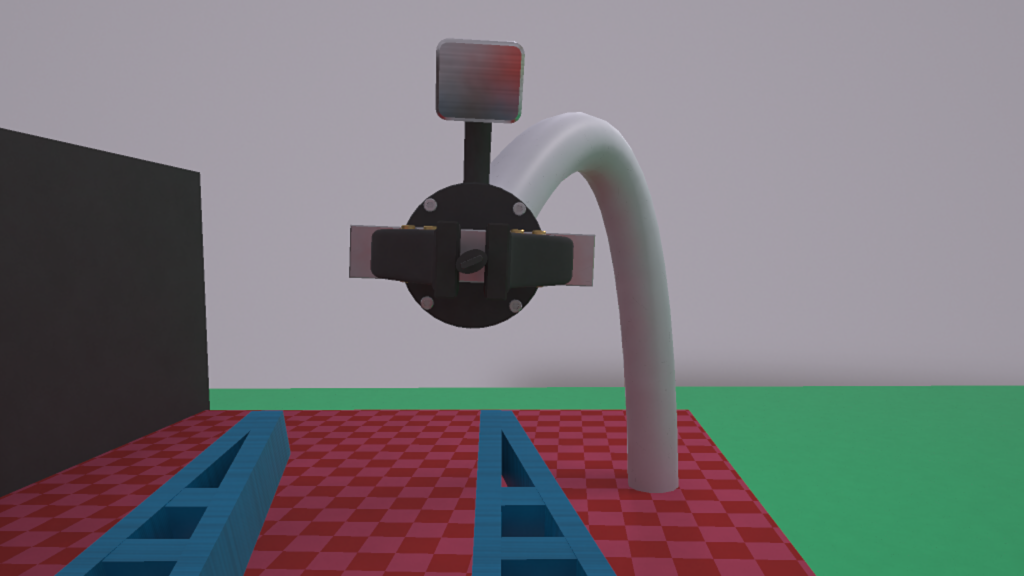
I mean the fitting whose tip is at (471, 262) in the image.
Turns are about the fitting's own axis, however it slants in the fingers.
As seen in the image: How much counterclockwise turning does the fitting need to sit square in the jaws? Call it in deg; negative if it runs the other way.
-25

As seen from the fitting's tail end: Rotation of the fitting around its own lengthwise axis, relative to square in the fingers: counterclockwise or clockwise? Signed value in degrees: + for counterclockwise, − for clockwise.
-25

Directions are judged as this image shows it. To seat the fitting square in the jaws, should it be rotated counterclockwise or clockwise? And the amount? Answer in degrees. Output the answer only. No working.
Clockwise, 25 degrees
